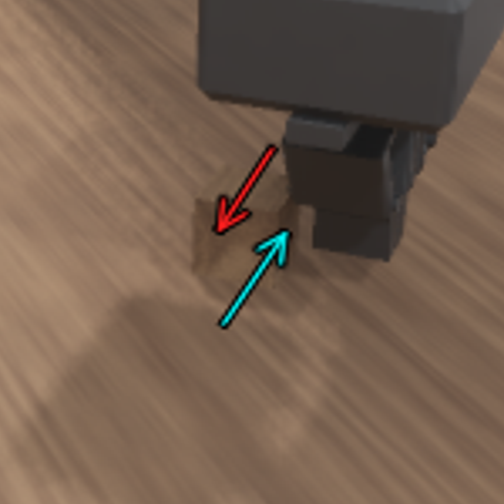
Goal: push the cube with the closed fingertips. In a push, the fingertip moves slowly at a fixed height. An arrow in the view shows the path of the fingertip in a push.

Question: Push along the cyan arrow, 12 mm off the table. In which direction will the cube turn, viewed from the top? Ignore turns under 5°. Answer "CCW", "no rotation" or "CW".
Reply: CCW
